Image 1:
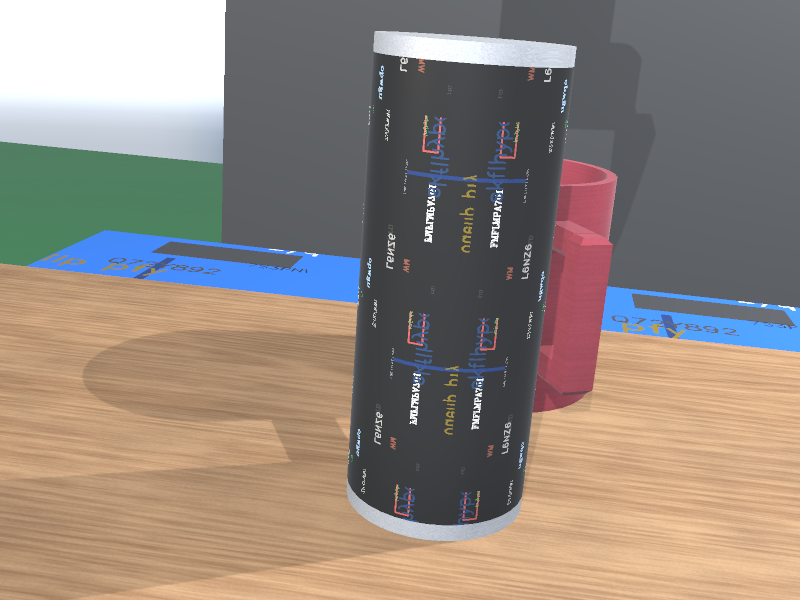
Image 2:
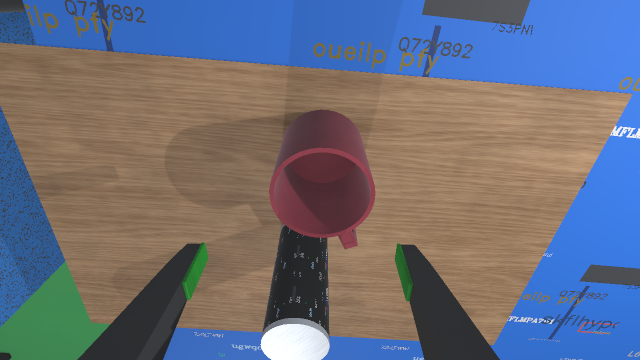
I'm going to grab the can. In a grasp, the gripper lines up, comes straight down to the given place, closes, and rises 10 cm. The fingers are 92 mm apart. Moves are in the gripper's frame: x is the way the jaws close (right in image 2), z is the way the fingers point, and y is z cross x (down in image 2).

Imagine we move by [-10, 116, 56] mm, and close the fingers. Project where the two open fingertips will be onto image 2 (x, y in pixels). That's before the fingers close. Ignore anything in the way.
[240, 310] and [352, 311]

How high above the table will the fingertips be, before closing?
111 mm

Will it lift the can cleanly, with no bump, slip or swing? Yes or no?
Yes
